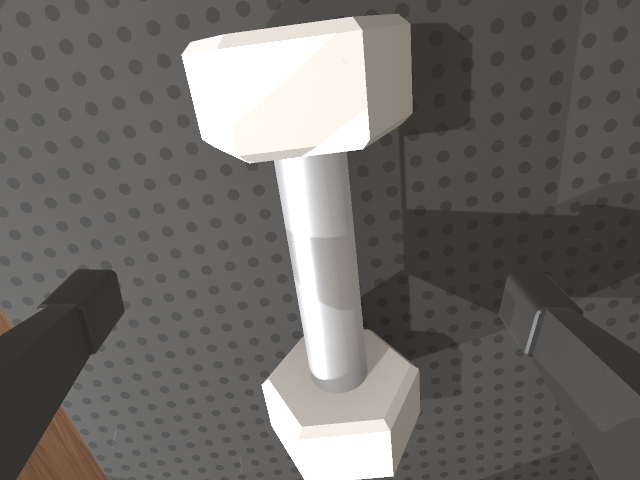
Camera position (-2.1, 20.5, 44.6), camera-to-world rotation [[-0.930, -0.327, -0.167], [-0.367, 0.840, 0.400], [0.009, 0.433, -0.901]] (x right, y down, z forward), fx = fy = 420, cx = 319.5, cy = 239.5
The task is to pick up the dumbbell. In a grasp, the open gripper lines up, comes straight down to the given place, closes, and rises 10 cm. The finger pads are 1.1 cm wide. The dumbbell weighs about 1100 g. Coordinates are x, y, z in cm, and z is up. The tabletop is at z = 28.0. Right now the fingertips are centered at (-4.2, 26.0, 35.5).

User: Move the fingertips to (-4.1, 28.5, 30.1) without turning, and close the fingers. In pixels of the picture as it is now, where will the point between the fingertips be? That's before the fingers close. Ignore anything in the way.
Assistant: (289, 266)

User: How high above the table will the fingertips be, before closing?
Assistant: 2.1 cm

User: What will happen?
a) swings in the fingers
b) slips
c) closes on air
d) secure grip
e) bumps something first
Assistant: d

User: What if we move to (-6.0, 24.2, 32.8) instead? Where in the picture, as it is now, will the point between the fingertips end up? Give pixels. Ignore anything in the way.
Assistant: (390, 216)

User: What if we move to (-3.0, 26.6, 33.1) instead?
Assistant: (271, 252)
